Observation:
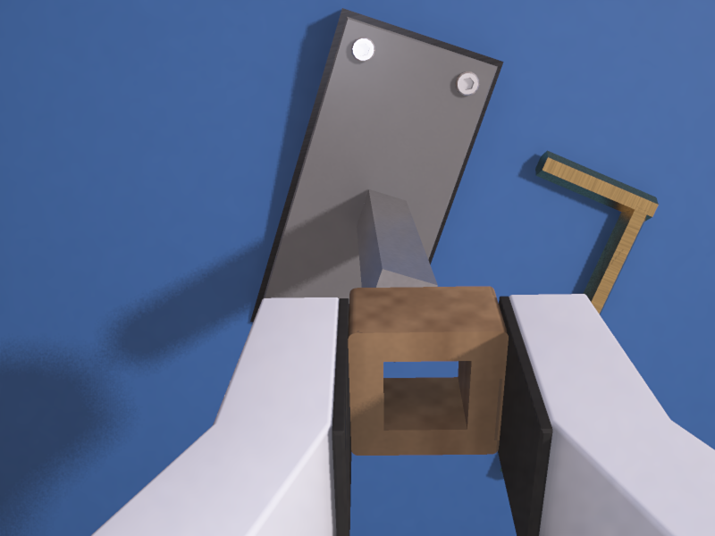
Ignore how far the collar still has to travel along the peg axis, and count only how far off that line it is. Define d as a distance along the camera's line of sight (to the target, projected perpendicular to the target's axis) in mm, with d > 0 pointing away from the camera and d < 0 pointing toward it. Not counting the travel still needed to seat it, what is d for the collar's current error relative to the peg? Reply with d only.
-2.6
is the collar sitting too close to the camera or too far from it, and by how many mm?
too close to the camera, 2.6 mm
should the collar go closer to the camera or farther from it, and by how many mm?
farther from the camera, 2.6 mm
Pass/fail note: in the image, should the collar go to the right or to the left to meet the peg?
To the left
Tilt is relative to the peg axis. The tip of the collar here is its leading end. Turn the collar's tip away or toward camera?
away
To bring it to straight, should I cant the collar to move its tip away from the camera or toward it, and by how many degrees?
Tip away from the camera, 10°
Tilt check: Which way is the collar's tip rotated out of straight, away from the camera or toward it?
The tip is rotated 10° toward the camera.
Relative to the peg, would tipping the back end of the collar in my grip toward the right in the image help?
Yes
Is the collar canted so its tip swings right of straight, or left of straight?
Right
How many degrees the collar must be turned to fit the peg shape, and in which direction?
19° clockwise
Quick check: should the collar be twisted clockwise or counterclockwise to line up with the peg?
clockwise
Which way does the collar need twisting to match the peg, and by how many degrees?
Clockwise, 19°
